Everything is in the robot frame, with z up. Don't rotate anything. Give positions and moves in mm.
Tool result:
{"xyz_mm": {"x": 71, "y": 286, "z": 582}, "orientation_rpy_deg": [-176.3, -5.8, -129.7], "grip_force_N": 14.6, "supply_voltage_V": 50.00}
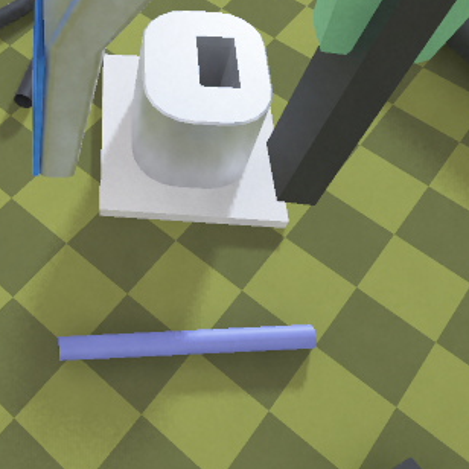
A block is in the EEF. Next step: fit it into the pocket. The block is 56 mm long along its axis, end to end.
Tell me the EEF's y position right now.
286 mm
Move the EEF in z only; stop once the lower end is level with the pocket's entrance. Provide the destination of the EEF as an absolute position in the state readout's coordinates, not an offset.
{"x": 71, "y": 286, "z": 573}
